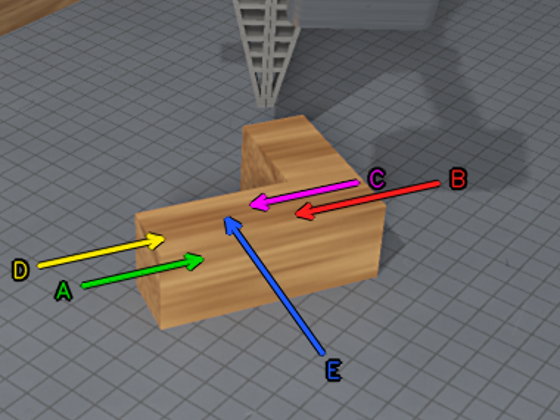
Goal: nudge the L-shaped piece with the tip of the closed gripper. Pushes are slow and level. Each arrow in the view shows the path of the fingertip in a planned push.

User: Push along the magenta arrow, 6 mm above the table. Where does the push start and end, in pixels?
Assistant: From (356, 182) to (253, 204)

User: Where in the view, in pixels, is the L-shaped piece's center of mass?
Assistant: (271, 223)

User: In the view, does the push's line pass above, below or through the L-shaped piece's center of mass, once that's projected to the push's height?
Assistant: Above it

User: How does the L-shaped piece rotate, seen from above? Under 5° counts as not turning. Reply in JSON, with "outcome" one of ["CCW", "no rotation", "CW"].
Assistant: {"outcome": "CCW"}
